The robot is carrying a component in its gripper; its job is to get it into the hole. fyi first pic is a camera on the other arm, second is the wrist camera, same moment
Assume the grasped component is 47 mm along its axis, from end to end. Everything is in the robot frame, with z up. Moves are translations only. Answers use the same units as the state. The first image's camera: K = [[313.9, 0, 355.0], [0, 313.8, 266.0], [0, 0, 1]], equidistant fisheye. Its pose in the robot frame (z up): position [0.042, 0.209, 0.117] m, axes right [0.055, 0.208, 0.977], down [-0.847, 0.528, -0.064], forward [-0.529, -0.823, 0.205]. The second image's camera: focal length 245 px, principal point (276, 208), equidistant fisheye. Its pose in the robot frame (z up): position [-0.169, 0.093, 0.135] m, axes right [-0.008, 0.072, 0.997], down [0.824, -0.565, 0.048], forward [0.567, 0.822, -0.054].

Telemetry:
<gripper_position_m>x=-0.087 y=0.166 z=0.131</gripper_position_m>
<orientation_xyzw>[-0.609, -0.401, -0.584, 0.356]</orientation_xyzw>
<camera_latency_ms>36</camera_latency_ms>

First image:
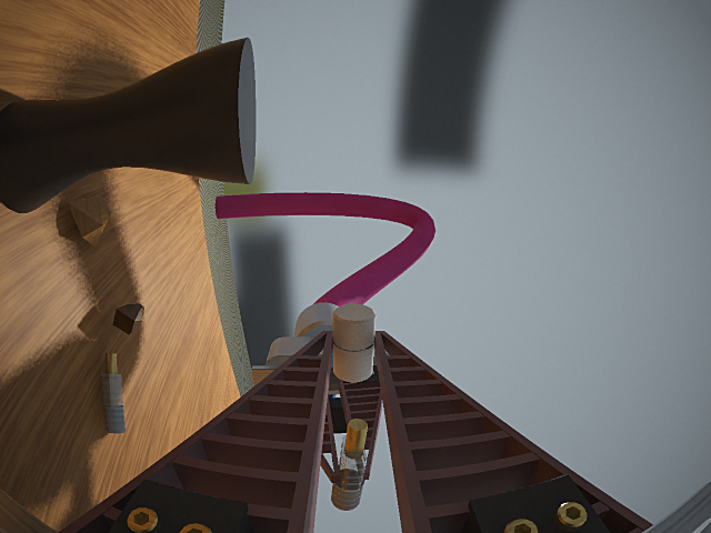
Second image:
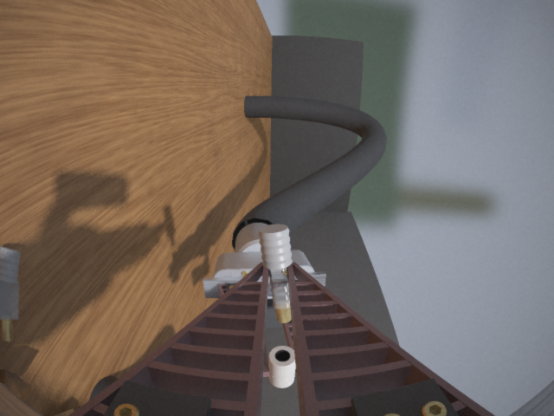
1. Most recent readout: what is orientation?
[-0.609, -0.401, -0.584, 0.356]
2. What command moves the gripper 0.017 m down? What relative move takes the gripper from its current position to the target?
x=0.000 y=0.000 z=-0.017
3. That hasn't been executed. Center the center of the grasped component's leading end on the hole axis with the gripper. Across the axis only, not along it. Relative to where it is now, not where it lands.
x=-0.003 y=-0.010 z=0.000
